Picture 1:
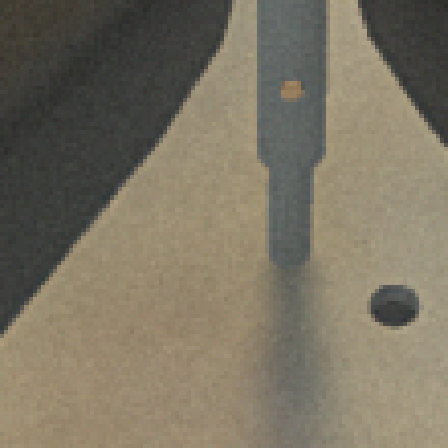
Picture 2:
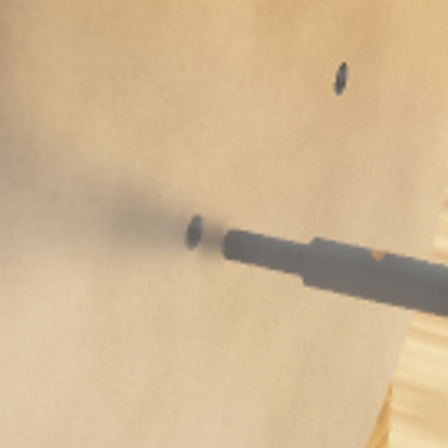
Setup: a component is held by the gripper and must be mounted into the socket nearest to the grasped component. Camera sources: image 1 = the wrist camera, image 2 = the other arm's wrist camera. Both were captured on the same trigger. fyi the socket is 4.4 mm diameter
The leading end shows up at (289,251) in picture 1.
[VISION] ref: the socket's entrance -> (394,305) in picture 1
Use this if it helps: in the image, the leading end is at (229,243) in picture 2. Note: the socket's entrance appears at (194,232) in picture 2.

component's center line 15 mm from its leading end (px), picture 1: (291,109)
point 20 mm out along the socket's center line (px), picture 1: (394,104)
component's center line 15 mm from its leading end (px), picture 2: (343,268)
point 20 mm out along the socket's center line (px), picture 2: (355,268)
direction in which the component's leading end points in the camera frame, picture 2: [-0.90, -0.25, 0.37]
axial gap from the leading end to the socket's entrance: 0.2 mm
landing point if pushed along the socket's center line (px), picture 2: (227,243)
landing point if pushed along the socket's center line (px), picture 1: (289,253)
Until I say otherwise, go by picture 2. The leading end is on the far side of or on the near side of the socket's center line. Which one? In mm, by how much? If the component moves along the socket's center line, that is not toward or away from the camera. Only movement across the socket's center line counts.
10.6 mm to the far side
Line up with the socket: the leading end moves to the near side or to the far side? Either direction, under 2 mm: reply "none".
near side
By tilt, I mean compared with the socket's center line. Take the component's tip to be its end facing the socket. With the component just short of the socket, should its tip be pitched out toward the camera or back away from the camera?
Out toward the camera
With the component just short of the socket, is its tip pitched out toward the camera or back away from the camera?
Back away from the camera
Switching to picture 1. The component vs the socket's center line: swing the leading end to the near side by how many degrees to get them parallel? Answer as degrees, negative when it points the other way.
1
